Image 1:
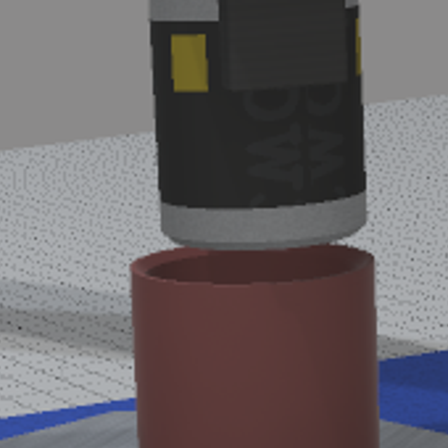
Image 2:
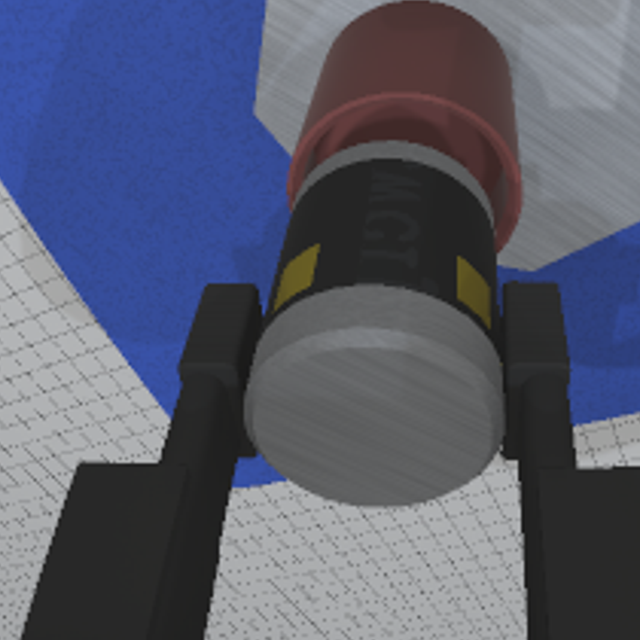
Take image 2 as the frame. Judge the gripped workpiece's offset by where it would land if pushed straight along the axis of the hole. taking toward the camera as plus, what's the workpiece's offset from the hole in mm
-3 mm
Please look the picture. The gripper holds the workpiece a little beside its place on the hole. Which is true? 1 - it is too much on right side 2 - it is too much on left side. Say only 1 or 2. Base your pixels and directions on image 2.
2
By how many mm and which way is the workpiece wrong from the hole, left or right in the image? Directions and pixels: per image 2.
2 mm left
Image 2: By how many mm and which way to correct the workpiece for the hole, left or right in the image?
2 mm right
